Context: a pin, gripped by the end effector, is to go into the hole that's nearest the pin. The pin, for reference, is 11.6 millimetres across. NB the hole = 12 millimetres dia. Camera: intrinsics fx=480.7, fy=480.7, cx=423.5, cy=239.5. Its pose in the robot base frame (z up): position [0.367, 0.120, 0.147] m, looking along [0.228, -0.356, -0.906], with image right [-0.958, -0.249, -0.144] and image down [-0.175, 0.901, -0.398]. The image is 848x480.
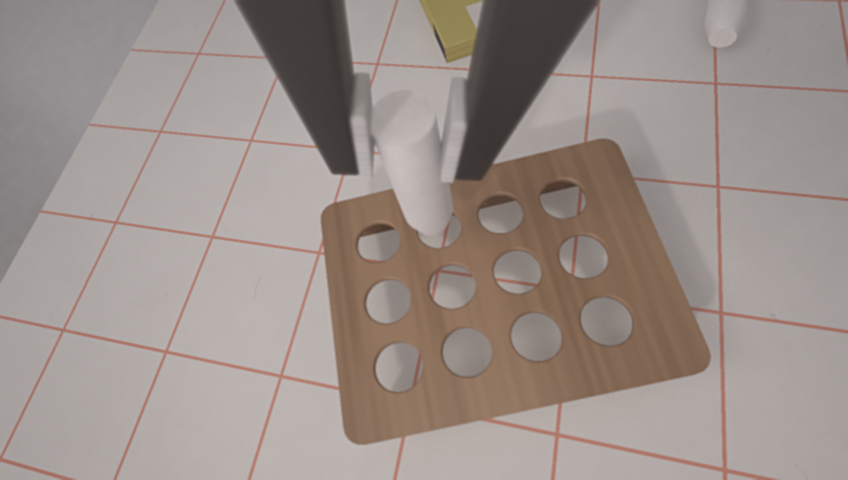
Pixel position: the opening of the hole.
(438, 226)

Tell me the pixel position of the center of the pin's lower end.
(432, 221)

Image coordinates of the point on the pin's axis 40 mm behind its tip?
(402, 121)

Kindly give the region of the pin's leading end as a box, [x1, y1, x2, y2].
[417, 208, 447, 235]

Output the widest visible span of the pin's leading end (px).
31 px

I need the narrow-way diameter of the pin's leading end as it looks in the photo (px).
27 px

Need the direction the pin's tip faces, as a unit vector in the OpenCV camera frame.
[0.14, 0.40, 0.91]

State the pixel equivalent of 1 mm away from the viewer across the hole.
3.3

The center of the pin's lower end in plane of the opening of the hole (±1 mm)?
No

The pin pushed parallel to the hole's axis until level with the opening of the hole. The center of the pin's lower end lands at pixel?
(437, 239)

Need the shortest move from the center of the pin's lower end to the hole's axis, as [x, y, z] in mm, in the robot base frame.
[0.6, -3.7, 0.0]

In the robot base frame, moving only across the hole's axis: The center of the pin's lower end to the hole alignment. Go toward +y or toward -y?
-y

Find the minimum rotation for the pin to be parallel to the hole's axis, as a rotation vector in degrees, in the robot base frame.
[0, 0, 0]

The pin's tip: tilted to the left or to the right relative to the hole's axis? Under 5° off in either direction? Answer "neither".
neither

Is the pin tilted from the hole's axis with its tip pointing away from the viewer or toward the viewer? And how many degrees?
0°

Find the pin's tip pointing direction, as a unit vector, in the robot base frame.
[0.00, 0.00, -1.00]

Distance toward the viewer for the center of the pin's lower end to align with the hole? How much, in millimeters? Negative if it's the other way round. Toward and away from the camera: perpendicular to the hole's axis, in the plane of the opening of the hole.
-3.5

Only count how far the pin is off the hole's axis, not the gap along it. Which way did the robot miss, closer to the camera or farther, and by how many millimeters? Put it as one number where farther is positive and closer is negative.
-3.5 mm
